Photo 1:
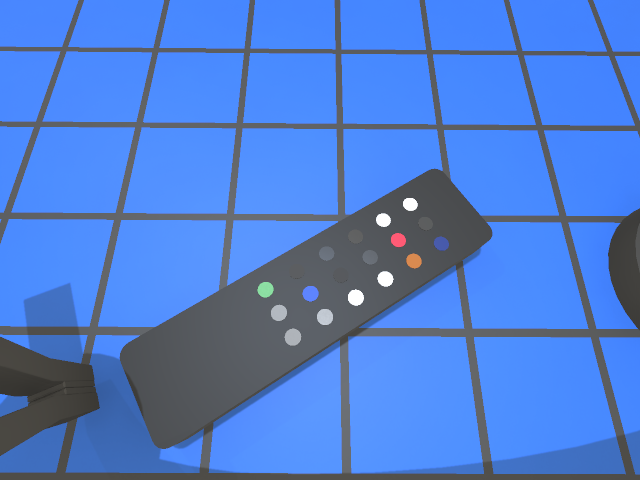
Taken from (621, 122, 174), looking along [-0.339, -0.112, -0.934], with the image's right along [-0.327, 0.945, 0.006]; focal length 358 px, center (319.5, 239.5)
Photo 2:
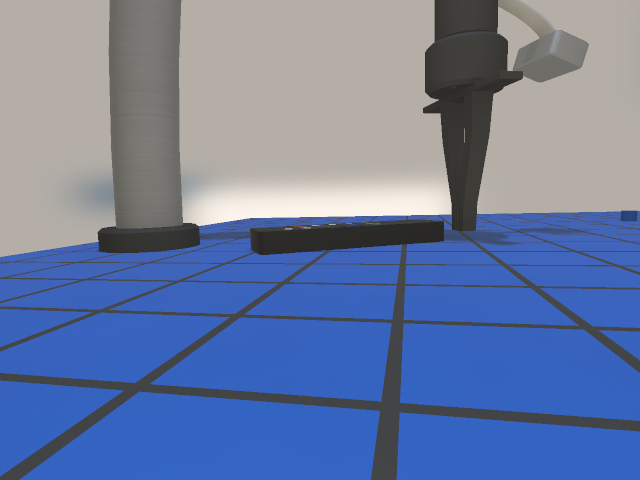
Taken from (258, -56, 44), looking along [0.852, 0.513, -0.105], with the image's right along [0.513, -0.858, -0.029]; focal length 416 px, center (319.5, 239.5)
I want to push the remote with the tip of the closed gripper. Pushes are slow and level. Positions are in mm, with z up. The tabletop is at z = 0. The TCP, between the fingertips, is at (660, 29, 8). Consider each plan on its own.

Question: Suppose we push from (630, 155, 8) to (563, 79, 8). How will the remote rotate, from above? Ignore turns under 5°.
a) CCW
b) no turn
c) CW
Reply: c

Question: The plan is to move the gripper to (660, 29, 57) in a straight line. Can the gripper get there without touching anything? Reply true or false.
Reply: true

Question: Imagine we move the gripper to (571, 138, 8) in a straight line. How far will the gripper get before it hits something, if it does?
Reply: About 16 mm

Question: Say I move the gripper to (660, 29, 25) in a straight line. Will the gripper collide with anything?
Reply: No.

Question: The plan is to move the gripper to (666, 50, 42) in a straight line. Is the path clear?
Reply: Yes

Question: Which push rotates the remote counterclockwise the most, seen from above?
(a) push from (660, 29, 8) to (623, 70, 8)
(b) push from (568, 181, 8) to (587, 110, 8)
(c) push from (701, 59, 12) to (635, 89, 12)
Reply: (b)

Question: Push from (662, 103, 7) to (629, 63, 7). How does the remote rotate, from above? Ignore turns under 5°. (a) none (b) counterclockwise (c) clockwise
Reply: c

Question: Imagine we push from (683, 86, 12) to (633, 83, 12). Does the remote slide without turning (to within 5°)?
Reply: No

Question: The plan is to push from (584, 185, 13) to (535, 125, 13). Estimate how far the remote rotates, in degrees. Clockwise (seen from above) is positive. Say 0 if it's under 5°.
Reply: -31

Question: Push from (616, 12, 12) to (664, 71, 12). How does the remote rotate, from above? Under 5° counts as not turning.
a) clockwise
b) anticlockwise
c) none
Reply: b

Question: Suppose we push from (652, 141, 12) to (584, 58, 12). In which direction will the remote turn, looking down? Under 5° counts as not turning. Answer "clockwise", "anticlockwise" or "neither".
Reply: clockwise

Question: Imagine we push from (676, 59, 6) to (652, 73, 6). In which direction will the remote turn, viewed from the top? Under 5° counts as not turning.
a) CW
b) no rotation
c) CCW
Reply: b
